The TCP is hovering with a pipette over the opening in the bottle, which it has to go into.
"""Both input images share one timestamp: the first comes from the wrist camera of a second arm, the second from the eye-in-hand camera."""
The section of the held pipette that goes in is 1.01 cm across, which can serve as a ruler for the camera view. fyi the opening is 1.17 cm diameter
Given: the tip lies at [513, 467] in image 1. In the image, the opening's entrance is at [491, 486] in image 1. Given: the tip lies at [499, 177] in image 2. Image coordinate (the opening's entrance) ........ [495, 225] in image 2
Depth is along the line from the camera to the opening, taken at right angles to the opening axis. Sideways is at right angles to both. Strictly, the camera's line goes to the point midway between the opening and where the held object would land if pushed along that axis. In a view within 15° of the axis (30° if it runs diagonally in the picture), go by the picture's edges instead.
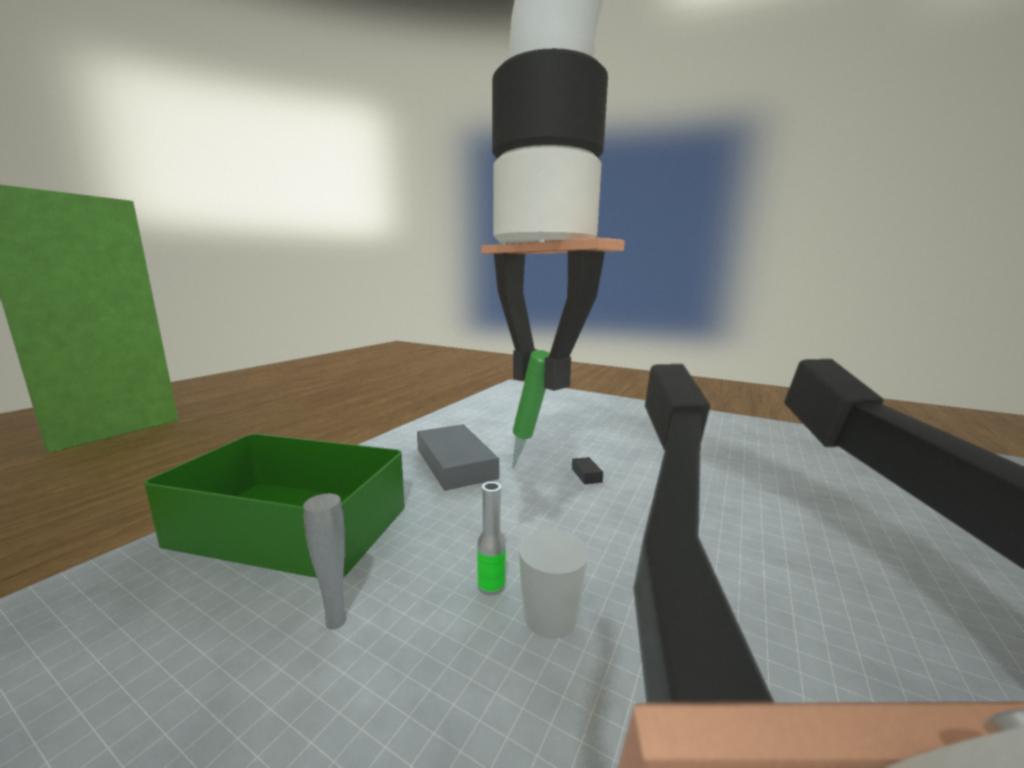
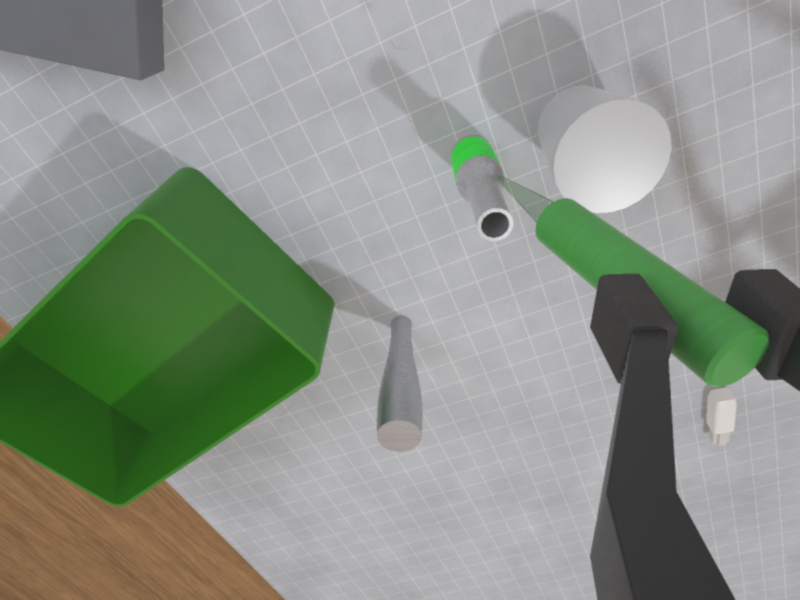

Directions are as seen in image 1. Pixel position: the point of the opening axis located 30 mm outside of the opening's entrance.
[491, 451]
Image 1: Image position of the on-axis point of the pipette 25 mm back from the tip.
[519, 444]
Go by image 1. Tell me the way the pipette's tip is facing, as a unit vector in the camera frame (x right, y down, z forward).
[-0.19, 0.82, 0.54]
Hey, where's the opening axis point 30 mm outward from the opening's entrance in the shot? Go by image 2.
[506, 259]
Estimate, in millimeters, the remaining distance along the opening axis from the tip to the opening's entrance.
8.7 mm
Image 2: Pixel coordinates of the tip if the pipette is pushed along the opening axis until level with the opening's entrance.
[496, 169]
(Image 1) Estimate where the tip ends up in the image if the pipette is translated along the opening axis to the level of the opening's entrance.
[513, 477]
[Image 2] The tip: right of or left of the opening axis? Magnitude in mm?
7.9 mm right
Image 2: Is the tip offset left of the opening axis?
no
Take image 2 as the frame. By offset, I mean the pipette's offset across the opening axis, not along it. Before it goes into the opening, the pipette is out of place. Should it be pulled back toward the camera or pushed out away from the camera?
Pushed out
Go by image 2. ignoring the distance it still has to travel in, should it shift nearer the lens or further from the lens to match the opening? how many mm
further from the lens, 21.7 mm
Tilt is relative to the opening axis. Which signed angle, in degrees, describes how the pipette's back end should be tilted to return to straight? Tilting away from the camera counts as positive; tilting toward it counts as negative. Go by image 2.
-12°
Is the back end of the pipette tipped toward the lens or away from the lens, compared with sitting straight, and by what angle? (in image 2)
Away from the lens, 12°
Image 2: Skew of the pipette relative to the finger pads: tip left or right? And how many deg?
20 degrees left
